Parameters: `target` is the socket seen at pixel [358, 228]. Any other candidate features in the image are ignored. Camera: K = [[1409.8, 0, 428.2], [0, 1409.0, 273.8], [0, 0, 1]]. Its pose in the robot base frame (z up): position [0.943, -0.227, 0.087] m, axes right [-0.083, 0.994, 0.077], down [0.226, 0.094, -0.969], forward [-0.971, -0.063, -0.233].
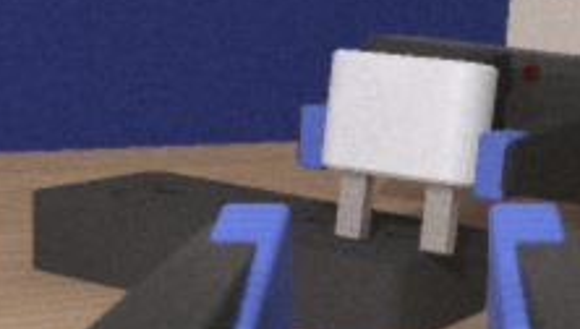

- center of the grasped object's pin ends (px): [393, 245]
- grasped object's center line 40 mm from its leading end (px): [414, 65]
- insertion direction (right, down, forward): [-0.08, 0.97, 0.23]
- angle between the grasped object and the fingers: 84°
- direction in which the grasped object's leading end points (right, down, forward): [-0.12, 0.99, 0.11]
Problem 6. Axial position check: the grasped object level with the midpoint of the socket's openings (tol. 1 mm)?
yes
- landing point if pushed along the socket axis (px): [392, 248]
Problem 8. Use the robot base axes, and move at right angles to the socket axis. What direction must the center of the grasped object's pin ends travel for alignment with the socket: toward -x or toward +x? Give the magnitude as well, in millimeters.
Hard to tell from this view: somewhere between 29 mm -x and 17 mm -x. I'd look again from closer, or from another side.
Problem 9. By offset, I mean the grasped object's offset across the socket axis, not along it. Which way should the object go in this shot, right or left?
It should go left.
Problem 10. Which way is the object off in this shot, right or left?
It's off to the right.
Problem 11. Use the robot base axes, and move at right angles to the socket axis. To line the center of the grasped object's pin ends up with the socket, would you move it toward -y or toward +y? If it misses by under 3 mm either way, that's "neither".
-y
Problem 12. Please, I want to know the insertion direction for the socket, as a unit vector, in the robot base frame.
[0.00, 0.00, -1.00]
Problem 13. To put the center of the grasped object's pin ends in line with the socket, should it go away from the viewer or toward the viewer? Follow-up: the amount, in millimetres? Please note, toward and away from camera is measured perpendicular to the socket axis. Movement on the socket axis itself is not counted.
Hard to tell from this view: somewhere between 14 mm away and 27 mm away. A closer look or another angle would help.
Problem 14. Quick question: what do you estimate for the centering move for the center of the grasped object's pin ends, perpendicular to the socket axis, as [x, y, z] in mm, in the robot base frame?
[-18.9, -10.1, 0.0]
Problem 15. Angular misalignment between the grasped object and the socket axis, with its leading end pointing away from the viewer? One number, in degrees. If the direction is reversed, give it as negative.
-7
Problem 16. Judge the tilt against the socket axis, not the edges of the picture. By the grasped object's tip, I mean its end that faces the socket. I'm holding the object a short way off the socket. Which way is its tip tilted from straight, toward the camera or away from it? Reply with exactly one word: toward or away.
toward
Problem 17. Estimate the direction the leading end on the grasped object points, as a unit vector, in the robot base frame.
[0.13, -0.03, -0.99]
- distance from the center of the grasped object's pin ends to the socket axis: 21 mm
